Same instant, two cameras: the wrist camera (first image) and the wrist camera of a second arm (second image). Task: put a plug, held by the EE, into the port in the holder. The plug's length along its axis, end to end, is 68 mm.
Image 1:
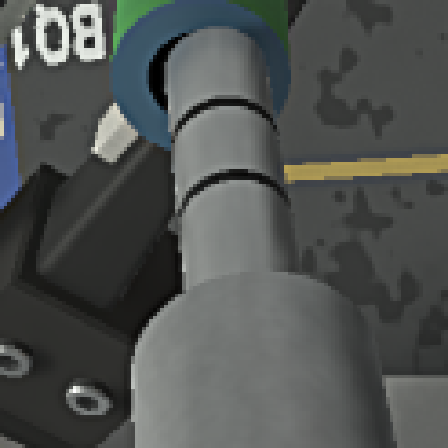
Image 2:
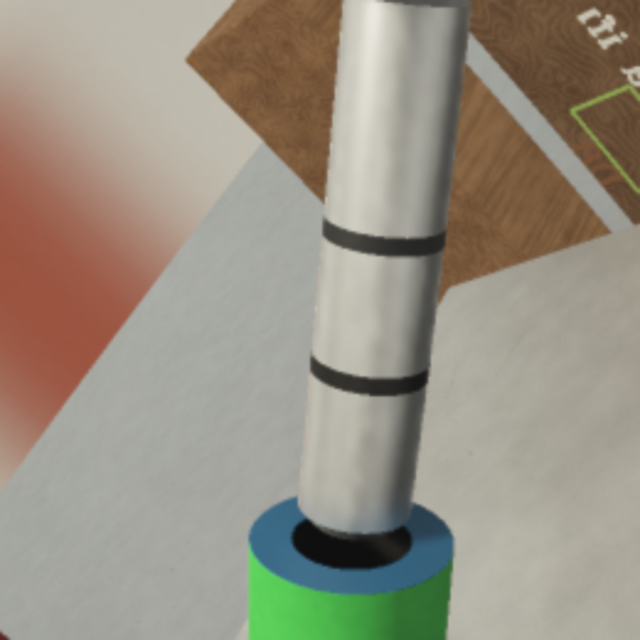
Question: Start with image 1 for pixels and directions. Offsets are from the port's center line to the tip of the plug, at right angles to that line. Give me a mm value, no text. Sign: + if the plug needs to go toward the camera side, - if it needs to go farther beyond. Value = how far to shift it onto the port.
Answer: -1.2
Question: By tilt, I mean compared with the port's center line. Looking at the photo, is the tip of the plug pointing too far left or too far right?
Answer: It's pointing too far left.
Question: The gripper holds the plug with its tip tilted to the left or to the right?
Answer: The tip is tilted to the left.
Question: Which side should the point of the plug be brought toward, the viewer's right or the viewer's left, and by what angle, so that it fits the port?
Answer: The viewer's right, 4°
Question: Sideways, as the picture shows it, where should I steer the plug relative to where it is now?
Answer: Further left
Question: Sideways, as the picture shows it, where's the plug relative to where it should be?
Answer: Too far right
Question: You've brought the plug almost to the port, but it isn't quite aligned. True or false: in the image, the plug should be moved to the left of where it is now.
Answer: True
